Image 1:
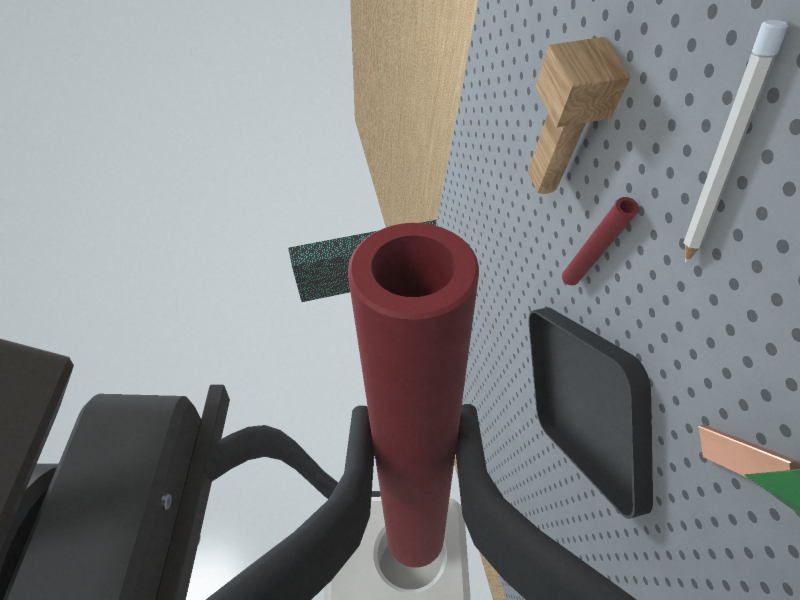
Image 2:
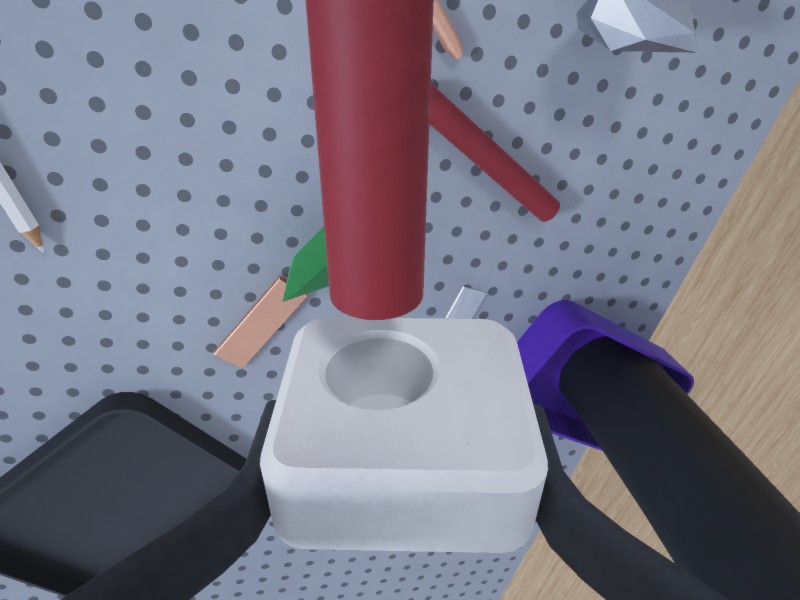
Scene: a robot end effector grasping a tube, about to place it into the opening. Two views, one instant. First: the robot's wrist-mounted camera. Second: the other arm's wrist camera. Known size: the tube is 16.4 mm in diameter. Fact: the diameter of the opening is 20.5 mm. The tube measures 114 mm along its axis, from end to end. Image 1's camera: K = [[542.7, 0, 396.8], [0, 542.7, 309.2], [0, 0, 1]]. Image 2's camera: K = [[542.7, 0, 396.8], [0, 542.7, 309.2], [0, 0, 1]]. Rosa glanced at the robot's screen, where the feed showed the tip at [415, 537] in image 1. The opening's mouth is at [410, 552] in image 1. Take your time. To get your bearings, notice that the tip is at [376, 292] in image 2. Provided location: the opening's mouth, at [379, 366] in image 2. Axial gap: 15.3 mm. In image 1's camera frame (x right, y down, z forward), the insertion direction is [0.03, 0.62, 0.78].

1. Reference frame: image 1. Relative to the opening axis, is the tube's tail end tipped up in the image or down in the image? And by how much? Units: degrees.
0°
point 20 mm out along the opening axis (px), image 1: [409, 533]
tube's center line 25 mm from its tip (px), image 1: [415, 507]
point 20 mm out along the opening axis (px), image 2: [377, 275]
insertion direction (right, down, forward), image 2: [0.00, 0.82, 0.57]
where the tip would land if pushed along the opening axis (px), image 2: [378, 360]
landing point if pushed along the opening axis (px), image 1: [415, 551]

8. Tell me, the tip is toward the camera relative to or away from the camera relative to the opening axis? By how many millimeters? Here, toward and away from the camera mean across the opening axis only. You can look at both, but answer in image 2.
away, 1.8 mm
